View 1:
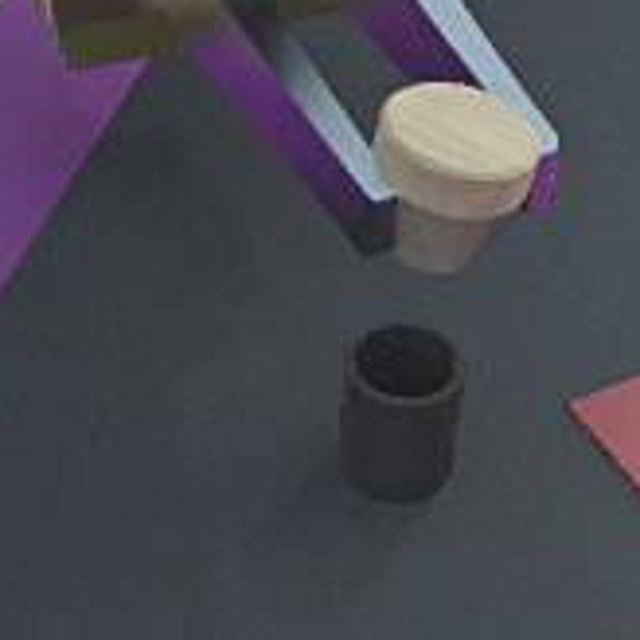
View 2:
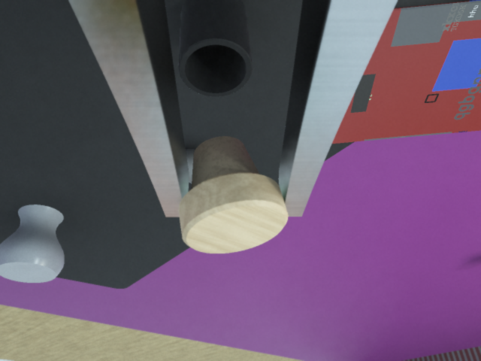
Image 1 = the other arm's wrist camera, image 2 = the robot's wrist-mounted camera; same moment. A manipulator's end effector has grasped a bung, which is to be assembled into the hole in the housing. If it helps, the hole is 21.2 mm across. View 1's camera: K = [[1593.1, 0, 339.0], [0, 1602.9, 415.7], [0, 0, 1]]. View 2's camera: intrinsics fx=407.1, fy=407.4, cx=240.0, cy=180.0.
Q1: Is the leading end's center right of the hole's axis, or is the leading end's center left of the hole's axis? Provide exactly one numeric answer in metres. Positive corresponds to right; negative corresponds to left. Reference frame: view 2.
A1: 0.0003

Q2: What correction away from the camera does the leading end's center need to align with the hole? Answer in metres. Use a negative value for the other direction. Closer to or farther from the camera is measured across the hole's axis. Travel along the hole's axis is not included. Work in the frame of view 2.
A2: -0.0036

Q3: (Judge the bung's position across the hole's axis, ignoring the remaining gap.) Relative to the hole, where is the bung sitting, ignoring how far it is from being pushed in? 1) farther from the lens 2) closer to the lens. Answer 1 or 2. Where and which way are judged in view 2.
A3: 1

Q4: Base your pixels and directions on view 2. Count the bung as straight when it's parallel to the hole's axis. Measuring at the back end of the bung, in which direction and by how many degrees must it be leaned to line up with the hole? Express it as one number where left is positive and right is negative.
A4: +8°

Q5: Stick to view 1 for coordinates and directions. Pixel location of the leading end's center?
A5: (428, 246)

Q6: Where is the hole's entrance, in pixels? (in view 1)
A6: (405, 361)

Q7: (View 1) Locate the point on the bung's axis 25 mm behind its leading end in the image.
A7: (460, 135)

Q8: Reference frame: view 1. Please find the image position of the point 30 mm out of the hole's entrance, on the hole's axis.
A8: (417, 248)

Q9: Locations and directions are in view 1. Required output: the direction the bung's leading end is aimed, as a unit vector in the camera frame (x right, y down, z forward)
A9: [-0.19, 0.71, 0.68]

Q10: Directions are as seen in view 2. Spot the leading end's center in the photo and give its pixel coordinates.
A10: (219, 153)

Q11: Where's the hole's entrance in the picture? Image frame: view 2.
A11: (215, 70)

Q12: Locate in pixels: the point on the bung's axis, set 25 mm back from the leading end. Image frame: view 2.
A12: (235, 225)

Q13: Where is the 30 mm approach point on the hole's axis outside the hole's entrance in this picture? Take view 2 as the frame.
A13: (217, 137)

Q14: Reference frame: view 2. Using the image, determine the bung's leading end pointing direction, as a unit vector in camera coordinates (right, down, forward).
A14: [-0.20, -0.82, 0.53]

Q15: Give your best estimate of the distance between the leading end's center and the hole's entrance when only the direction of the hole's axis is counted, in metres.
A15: 0.0332 m

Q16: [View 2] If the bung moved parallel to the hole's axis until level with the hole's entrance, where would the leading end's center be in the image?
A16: (216, 78)

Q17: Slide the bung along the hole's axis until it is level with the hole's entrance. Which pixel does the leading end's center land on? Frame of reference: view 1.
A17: (413, 372)

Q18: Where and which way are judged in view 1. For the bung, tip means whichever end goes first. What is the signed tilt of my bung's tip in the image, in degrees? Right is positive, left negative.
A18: -8°

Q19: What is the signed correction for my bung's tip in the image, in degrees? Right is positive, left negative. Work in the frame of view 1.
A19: 8°
